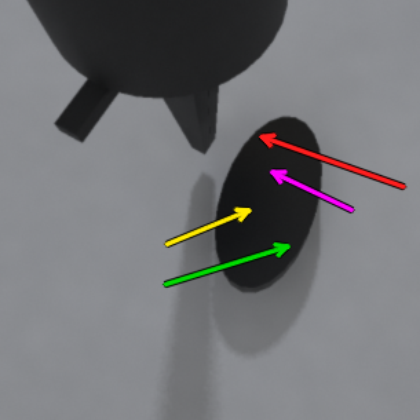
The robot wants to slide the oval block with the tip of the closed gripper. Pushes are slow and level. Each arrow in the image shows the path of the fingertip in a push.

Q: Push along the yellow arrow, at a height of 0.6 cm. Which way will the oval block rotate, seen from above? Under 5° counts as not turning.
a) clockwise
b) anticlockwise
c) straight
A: c
